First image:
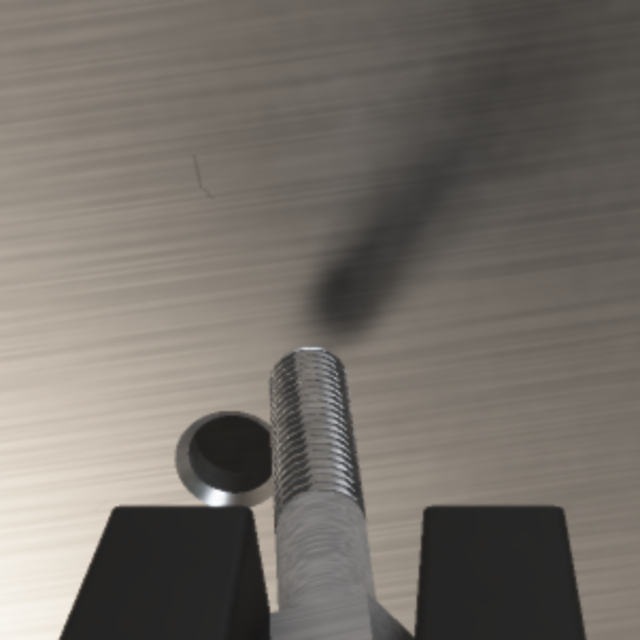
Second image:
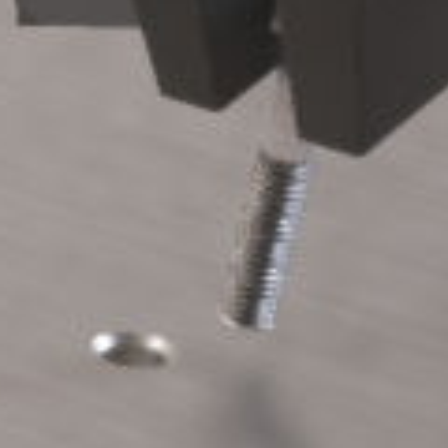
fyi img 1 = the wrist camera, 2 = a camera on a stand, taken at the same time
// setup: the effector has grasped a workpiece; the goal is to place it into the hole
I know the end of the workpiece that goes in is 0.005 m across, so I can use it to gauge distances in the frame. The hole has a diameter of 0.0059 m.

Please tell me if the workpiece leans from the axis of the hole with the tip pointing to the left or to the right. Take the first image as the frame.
Left
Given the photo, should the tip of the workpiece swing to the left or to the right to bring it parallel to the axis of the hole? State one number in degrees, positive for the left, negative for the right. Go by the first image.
-7.9
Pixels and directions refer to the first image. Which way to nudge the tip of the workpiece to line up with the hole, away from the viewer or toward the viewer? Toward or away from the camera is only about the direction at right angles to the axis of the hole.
Away
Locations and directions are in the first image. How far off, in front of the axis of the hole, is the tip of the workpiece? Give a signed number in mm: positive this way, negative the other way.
9
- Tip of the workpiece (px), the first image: [308, 379]
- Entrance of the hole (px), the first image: [231, 460]
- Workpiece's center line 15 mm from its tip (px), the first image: [319, 513]
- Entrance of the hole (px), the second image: [134, 350]
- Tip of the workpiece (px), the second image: [246, 317]
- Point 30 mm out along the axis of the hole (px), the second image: [170, 25]
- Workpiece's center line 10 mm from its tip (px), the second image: [271, 218]
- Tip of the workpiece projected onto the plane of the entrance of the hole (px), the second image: [242, 350]
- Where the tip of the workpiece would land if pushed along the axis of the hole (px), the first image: [312, 355]
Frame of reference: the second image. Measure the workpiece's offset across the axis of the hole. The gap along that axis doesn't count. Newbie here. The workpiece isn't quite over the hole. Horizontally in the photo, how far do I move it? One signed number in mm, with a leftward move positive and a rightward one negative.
+9 mm
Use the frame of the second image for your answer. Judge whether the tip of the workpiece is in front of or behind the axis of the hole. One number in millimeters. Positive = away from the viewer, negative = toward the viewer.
2
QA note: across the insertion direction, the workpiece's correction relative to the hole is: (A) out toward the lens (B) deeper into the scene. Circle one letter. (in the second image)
A
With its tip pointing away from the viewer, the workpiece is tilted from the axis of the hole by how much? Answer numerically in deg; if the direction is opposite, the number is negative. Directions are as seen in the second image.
5.5
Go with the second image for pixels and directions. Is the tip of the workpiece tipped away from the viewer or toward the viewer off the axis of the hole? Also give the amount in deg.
5.5° away
